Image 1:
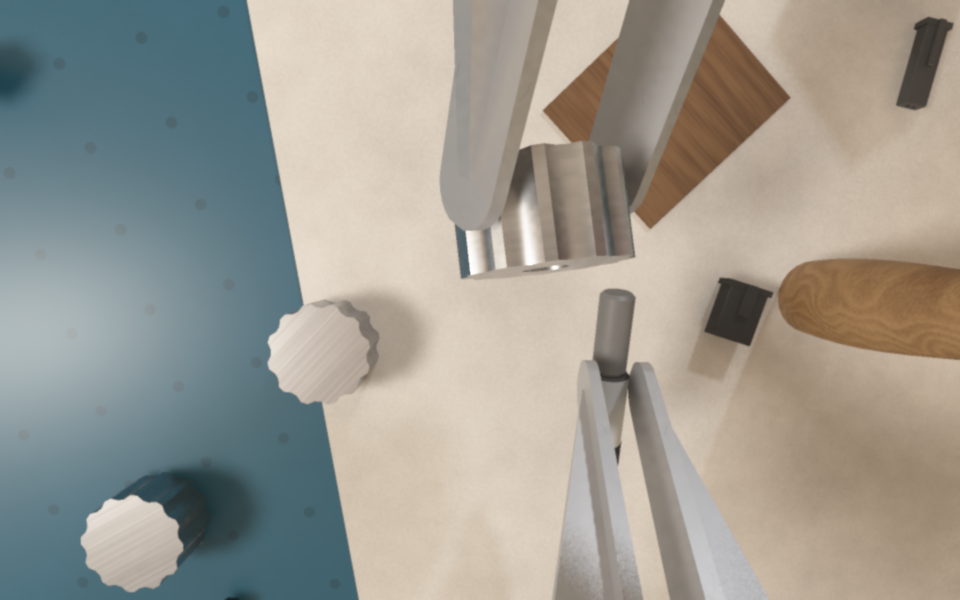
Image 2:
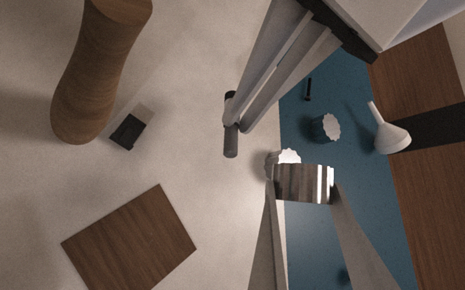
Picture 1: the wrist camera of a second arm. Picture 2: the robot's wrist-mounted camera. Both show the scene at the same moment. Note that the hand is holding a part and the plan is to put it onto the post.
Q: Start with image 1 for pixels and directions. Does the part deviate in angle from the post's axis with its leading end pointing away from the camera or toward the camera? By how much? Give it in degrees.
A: 16° toward

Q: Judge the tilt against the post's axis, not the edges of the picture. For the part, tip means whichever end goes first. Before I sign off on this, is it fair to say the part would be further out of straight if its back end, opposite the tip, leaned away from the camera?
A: Yes

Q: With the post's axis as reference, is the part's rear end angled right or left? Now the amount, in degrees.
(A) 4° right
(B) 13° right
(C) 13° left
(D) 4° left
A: C

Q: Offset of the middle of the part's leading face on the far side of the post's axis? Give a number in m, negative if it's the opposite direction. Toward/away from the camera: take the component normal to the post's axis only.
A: -0.0369

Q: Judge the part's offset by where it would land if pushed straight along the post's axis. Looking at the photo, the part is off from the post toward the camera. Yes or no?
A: Yes
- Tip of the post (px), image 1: (618, 292)
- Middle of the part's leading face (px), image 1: (546, 268)
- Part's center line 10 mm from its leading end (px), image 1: (540, 212)
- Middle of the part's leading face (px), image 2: (301, 167)
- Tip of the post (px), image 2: (230, 155)
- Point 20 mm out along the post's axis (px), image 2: (229, 187)
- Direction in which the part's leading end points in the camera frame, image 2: [0.09, -0.98, 0.20]
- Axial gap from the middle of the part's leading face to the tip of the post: 0.0131 m
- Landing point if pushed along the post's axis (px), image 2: (299, 145)
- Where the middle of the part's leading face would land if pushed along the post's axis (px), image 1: (541, 337)

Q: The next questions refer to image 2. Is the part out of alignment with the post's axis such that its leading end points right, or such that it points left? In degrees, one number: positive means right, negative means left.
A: 6
